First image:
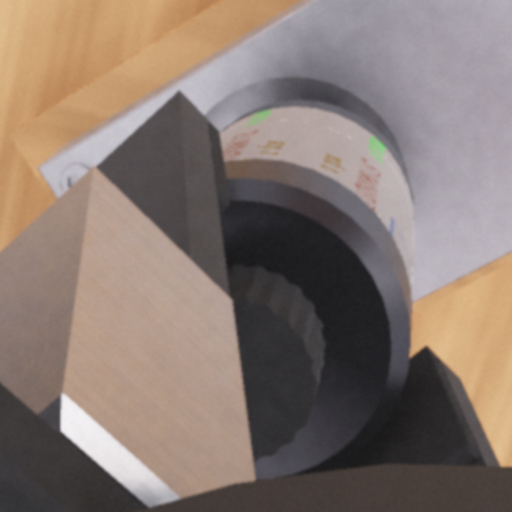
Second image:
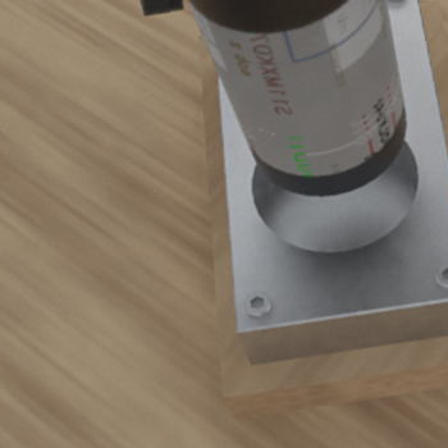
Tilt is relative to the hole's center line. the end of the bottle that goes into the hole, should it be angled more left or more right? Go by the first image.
left
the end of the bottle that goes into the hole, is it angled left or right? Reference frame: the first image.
right
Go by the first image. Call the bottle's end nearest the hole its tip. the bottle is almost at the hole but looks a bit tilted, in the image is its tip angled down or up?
its tip is angled down.
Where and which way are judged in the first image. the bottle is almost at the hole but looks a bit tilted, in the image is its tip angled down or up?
its tip is angled down.
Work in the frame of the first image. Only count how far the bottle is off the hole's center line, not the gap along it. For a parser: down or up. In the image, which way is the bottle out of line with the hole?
up
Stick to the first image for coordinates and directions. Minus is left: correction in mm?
-2.4 mm
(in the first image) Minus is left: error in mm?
2.4 mm
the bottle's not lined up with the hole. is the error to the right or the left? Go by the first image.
to the right
